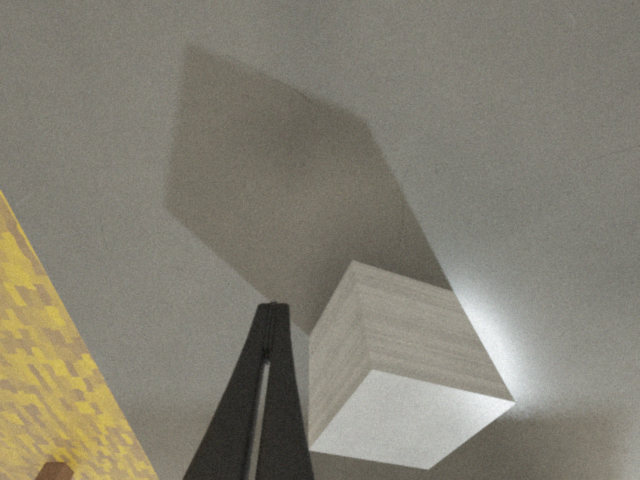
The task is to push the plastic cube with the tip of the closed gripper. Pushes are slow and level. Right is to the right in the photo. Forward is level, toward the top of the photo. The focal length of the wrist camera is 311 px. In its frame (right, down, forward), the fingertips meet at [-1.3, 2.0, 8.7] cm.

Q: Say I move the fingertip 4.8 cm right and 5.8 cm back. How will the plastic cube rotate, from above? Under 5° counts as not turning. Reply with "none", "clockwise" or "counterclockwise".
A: clockwise

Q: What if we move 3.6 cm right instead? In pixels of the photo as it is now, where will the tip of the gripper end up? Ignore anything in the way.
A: [403, 308]

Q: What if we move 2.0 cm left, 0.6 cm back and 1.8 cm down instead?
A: [220, 284]
